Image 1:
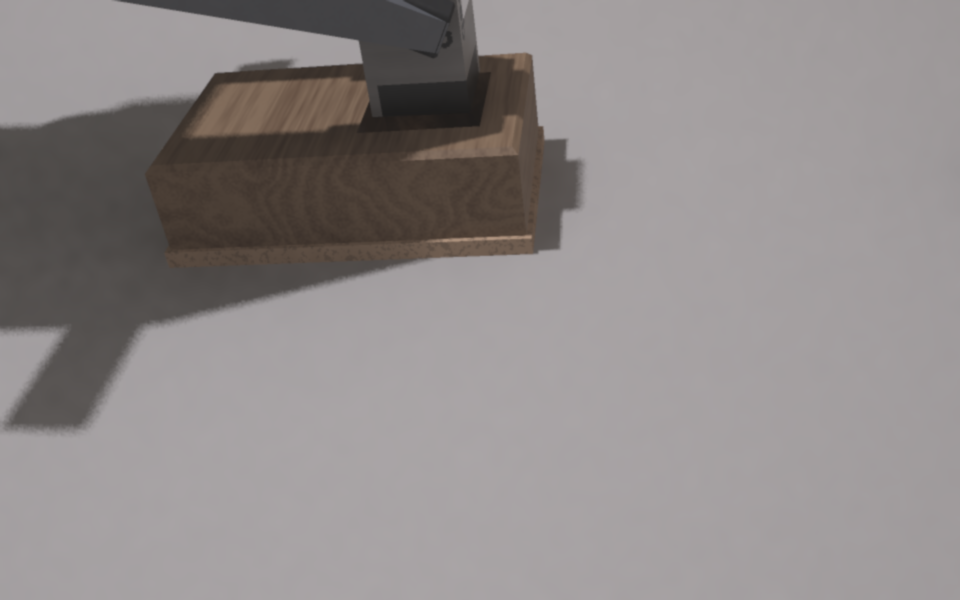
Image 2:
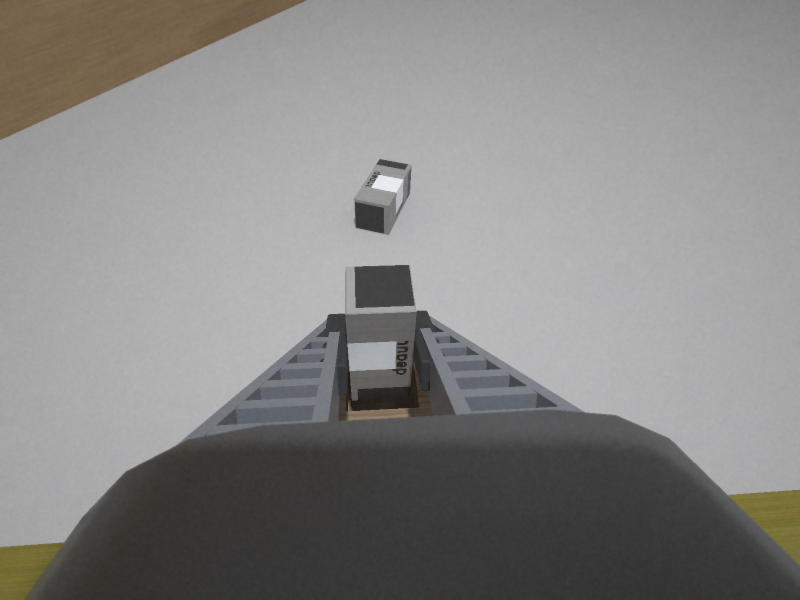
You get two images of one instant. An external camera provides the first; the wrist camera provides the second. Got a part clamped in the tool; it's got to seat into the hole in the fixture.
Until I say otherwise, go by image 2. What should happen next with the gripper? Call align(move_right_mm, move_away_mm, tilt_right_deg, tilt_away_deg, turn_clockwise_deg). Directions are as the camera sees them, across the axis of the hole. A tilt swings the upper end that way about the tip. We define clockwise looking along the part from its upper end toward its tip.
align(0.5, -0.5, 0, 0, 0)
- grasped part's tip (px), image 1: (427, 93)
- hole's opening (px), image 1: (426, 101)
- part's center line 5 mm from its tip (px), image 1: (424, 70)
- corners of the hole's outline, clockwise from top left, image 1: (377, 79), (491, 71), (479, 126), (356, 133)
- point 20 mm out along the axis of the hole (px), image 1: (411, 5)
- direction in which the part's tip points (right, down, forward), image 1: [0.10, 0.80, 0.59]
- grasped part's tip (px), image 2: (379, 375)
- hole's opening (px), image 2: (381, 379)
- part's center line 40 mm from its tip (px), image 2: (379, 294)
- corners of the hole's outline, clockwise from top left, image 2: (346, 352), (412, 349), (419, 407), (346, 411)
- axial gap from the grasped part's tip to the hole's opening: 1.4 mm
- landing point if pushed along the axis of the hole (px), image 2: (379, 377)
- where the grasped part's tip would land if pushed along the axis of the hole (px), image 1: (428, 100)
